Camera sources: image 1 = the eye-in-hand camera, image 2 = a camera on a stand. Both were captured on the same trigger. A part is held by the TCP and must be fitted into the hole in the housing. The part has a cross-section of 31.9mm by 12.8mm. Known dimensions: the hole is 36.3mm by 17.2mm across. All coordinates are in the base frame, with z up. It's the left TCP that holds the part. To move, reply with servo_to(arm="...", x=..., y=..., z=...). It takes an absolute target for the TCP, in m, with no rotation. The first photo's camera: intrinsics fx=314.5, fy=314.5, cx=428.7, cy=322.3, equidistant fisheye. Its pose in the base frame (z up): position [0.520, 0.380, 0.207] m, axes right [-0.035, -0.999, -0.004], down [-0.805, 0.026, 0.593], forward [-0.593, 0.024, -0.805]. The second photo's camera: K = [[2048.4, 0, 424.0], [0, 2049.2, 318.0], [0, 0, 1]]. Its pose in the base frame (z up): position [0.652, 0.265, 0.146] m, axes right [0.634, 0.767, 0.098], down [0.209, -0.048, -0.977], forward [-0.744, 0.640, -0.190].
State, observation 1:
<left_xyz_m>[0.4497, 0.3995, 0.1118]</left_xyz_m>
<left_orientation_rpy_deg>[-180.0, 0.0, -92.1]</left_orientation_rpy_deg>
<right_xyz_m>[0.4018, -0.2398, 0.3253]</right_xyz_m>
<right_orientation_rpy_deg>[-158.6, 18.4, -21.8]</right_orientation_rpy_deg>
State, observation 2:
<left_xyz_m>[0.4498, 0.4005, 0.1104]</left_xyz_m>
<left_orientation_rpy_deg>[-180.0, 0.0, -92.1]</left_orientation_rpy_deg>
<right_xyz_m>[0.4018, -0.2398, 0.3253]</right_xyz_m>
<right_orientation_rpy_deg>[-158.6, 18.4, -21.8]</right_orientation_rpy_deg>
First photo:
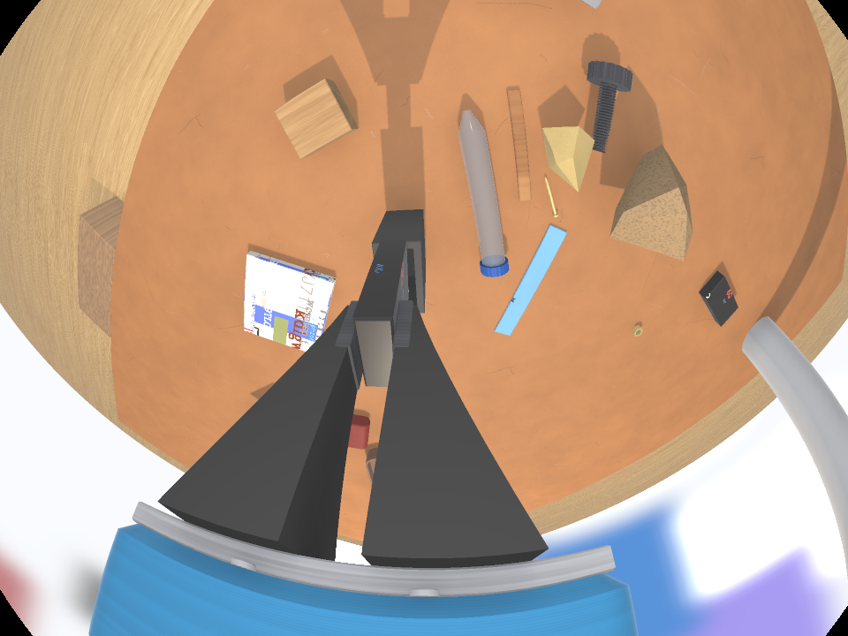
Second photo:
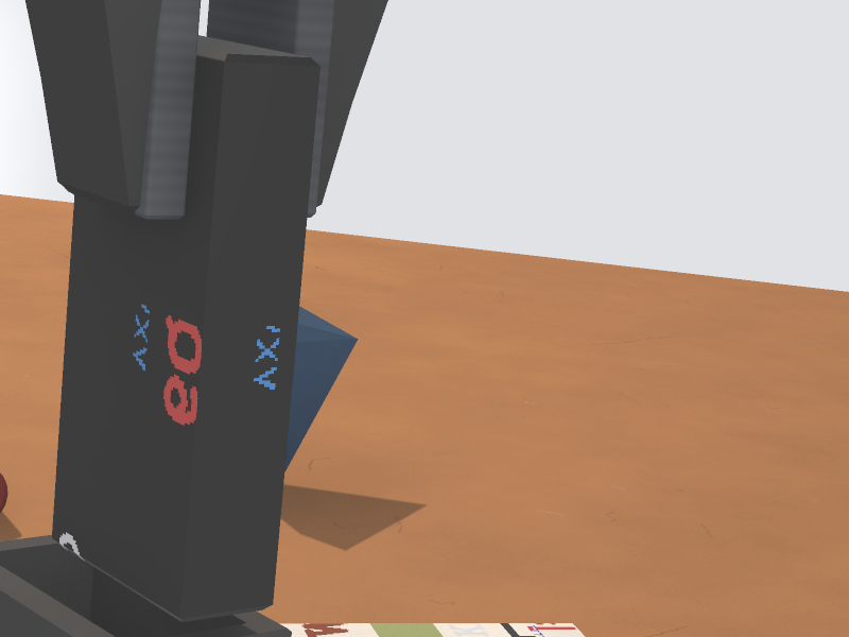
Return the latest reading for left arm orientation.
[-180.0, 0.0, -92.1]
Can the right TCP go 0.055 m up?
servo_to(arm="right", x=0.4018, y=-0.2398, z=0.3803)
